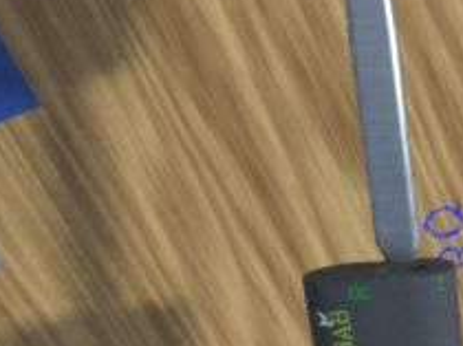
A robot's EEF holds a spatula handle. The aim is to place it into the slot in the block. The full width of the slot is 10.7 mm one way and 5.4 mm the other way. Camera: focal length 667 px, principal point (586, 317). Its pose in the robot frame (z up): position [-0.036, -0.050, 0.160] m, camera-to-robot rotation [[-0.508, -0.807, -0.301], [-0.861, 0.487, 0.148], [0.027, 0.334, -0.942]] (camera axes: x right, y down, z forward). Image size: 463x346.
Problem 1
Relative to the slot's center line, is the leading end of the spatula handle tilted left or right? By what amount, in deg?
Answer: 0°
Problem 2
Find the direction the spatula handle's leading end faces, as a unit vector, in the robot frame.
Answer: [-0.88, 0.48, 0.03]
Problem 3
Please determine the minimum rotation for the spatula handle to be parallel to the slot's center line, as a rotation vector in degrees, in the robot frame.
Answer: [0, 0, 0]
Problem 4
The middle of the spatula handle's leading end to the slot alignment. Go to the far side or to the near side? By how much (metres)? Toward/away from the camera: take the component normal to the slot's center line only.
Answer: 0.0000 m
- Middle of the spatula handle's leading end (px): (400, 260)
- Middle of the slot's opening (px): (402, 268)
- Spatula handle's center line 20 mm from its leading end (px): (388, 163)
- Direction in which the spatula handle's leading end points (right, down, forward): [0.03, 0.95, 0.31]
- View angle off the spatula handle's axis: 78°
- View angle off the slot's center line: 77°
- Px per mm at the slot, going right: 4.9
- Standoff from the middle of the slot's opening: 0.0017 m
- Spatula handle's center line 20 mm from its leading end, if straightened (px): (388, 163)
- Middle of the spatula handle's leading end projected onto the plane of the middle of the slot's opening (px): (401, 268)
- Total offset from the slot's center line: 0.0001 m
